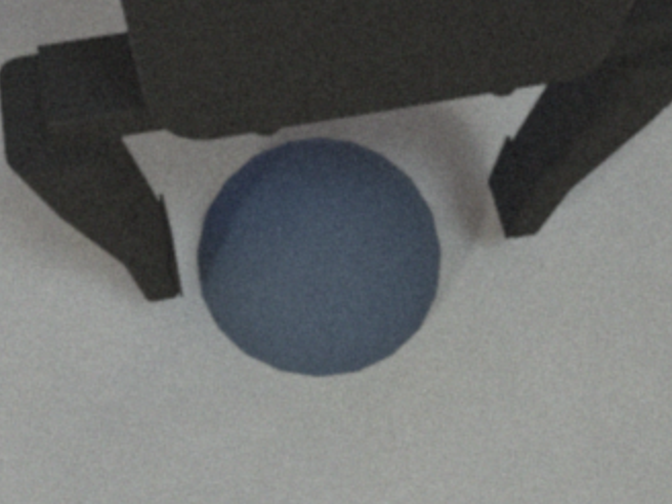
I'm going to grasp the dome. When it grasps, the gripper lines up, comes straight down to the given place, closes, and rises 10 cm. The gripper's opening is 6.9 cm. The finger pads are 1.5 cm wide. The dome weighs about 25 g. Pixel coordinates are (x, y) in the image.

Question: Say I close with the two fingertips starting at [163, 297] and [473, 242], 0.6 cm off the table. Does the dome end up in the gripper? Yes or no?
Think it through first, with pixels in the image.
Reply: Way in: clear.
The fingers overlap it by 2.2 cm from their tips.
Width at the pads: 5.2 cm
Once gripped, the pads press on it about 15° from head-on.
Weight: about 25 g
Center of mass: [320, 241], 0.4 cm horizontally from the middle of where it's gripped
The pads can hold that.
Answer: Yes
